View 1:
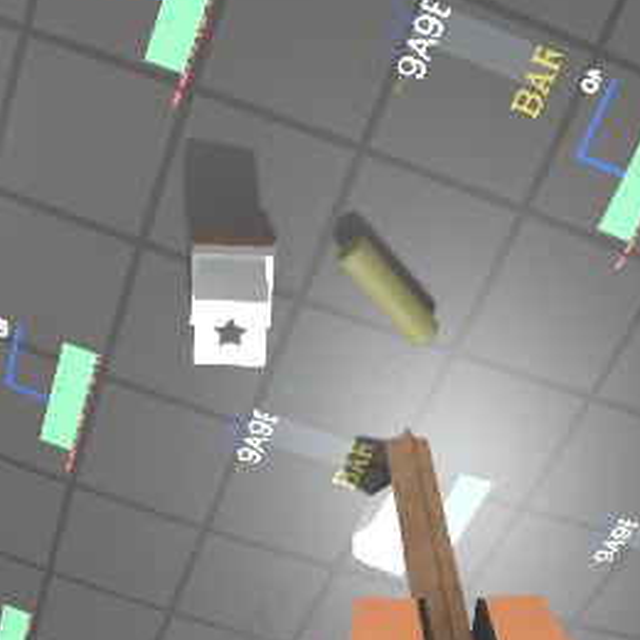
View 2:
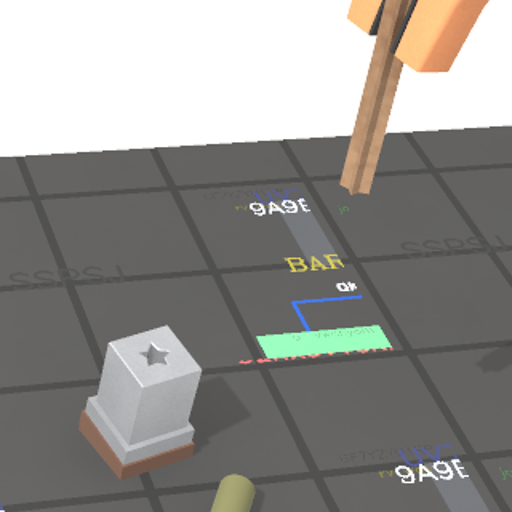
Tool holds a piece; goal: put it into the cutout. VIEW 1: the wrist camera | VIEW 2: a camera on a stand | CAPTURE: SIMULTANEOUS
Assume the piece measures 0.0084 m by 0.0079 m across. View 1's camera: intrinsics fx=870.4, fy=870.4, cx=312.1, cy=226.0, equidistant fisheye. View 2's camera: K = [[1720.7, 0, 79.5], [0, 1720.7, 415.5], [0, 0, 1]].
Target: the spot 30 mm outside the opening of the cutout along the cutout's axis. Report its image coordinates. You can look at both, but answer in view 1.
(229, 391)

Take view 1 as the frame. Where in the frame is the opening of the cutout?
(230, 333)

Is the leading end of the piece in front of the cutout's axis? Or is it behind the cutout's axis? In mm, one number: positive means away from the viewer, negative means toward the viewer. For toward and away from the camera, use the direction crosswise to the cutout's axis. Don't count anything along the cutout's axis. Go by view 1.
-21.0

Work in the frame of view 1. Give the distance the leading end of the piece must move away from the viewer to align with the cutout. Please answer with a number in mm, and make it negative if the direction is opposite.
21.0

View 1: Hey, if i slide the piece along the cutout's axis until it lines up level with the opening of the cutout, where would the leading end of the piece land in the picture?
(354, 255)

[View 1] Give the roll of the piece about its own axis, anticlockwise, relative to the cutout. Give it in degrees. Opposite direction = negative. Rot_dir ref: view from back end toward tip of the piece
2

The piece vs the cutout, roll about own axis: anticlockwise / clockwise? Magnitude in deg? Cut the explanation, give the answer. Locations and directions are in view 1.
2° anticlockwise

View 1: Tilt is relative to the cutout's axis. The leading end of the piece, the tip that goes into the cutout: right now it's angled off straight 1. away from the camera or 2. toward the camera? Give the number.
2

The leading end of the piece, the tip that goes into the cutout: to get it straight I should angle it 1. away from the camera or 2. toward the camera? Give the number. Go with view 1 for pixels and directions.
1

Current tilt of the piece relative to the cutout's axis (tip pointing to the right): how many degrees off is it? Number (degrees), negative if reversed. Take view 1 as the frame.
2

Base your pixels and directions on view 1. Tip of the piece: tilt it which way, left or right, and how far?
2° to the left

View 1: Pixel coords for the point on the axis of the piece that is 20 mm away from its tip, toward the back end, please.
(419, 515)

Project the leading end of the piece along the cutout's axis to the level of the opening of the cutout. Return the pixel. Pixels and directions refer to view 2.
(283, 405)

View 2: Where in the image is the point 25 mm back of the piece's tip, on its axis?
(374, 112)

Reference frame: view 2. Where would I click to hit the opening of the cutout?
(155, 355)

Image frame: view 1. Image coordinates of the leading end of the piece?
(405, 444)

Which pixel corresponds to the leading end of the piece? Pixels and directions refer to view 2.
(355, 187)

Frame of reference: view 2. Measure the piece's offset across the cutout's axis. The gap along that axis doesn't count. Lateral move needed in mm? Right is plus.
-42.5 mm
